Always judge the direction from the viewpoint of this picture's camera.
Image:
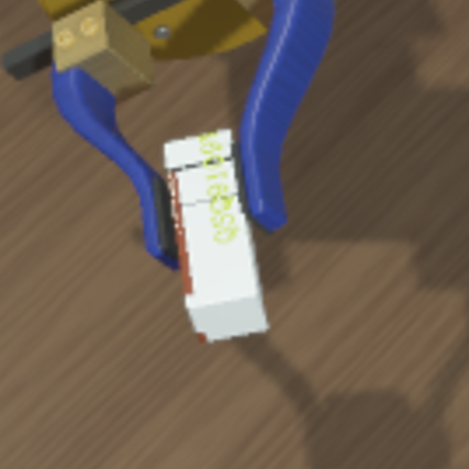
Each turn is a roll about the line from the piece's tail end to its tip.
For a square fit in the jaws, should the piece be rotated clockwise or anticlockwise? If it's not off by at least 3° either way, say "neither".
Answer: anticlockwise

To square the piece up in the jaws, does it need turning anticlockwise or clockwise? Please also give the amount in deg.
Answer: anticlockwise, 21°
